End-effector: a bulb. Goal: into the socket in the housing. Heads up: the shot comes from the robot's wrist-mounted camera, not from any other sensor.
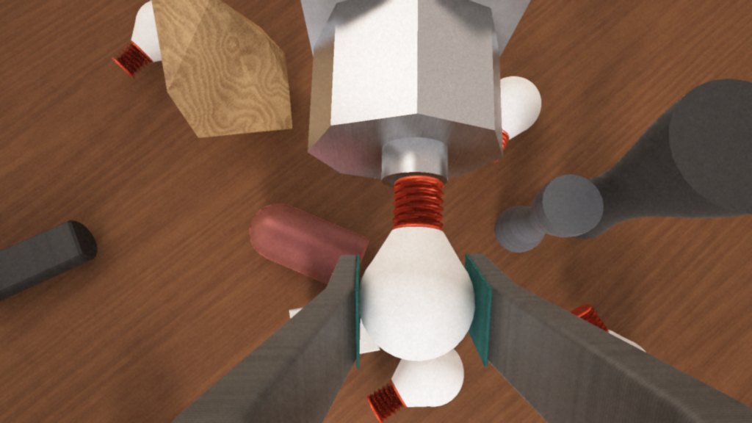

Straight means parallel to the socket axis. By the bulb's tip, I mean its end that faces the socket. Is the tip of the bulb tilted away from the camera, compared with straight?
Yes
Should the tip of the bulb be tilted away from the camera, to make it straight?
No
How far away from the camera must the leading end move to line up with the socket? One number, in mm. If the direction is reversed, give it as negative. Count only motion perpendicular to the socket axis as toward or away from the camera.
+9
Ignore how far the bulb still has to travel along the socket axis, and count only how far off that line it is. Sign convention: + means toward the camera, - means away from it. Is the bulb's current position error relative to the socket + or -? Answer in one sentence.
The error is +.
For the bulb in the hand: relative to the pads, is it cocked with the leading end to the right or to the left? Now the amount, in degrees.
Right, 4 degrees
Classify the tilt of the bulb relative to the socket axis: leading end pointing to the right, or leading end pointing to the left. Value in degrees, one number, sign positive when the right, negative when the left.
+1
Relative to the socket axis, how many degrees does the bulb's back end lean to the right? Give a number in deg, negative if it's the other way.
-1
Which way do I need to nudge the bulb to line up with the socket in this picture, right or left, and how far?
Left, 1 mm
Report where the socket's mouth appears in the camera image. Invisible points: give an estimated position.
(414, 181)
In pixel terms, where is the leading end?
(418, 183)
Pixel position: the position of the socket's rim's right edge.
(439, 181)
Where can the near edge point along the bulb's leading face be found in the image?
(418, 175)
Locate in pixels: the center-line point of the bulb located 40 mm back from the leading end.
(414, 333)
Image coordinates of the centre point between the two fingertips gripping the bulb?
(411, 287)
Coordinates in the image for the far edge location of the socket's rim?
(414, 187)
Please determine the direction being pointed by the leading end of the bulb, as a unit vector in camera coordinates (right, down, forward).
[0.05, -0.96, 0.26]
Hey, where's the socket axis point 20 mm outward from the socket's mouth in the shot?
(413, 248)
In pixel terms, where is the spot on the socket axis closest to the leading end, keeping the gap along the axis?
(414, 191)
